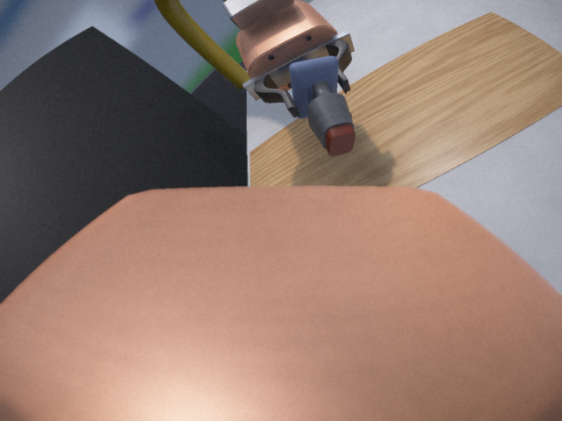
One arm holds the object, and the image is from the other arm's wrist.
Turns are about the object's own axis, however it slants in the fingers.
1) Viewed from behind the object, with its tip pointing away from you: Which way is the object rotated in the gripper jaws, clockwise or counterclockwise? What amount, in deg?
18° counterclockwise

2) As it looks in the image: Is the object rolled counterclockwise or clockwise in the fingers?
clockwise

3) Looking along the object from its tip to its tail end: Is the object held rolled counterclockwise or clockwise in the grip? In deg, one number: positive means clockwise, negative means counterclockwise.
18
